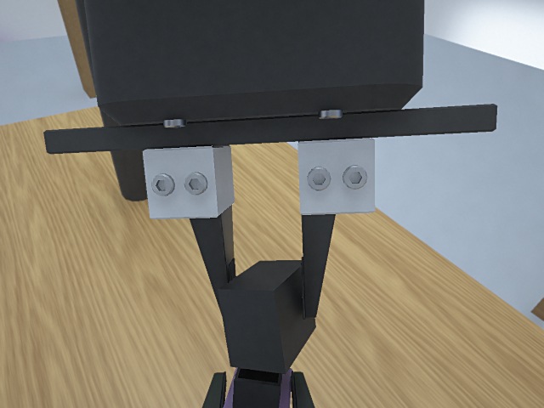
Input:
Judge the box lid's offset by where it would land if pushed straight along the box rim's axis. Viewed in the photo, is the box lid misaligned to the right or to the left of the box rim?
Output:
Right
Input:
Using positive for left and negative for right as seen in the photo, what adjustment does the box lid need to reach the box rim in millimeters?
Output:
+3.8 mm
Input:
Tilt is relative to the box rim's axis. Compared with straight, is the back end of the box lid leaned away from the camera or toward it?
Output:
Away from the camera
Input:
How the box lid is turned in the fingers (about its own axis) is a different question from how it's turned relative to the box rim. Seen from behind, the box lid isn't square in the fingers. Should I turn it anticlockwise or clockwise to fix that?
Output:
anticlockwise
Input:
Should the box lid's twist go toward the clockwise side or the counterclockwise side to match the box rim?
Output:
counterclockwise
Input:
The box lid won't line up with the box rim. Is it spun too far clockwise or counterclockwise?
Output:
It's spun 18.9° too far clockwise.
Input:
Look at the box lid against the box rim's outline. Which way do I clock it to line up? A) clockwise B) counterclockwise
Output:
B
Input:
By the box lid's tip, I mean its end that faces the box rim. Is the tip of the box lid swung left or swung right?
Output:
It's swung right.
